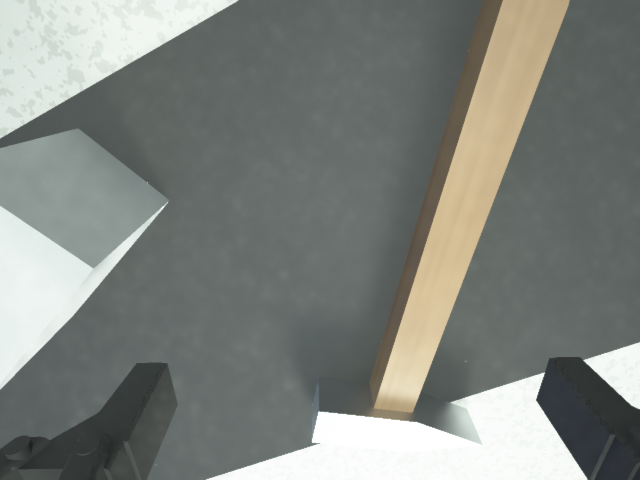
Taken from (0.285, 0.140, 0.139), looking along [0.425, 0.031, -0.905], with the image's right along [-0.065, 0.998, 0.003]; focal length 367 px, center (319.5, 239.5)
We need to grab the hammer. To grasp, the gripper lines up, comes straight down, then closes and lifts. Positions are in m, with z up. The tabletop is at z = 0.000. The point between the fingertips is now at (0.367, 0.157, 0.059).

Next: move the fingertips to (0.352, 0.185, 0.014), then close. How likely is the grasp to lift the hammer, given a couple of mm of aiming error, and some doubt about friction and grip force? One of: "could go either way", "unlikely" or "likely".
could go either way

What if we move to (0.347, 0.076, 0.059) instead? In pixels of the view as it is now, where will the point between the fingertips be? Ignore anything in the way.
(60, 311)

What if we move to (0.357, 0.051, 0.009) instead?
(80, 252)

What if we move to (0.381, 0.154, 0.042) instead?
(339, 372)

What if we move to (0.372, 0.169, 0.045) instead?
(388, 362)
